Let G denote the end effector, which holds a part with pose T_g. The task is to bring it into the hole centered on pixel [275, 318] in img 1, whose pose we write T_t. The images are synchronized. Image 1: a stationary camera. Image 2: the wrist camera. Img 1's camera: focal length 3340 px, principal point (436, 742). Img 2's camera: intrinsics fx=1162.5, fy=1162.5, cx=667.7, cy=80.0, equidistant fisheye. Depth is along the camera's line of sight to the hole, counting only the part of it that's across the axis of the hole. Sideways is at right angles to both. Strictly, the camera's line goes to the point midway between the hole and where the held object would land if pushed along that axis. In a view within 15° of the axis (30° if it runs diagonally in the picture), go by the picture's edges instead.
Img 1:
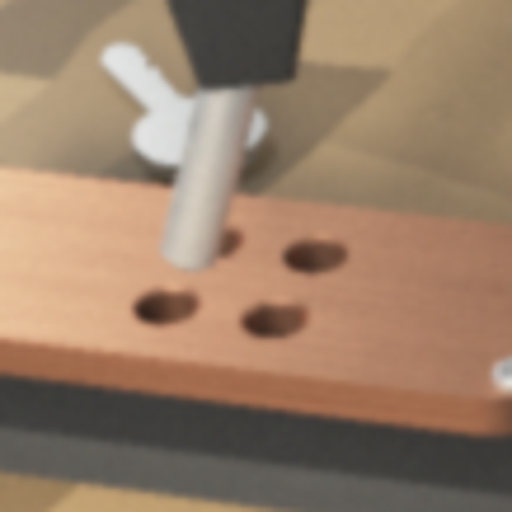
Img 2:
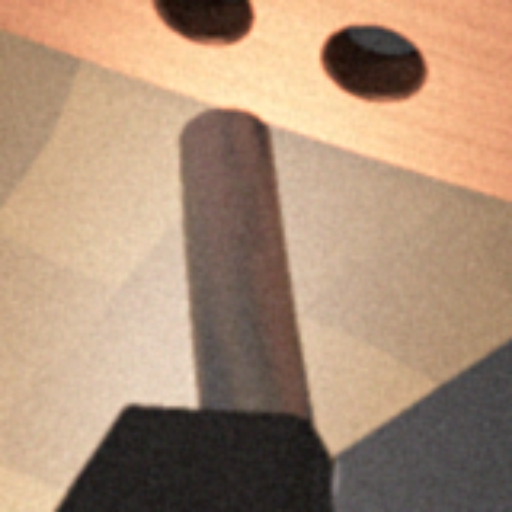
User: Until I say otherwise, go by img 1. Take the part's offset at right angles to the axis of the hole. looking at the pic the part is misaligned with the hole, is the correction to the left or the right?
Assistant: to the right

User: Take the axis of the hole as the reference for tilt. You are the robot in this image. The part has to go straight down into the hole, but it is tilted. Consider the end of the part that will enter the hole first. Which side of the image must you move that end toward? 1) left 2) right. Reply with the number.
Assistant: 2

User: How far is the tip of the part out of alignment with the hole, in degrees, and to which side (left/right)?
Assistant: 20 degrees, left

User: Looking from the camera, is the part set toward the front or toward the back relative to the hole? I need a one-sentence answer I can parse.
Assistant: It is set toward the back.

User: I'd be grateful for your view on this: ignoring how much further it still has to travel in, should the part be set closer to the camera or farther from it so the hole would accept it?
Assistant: closer
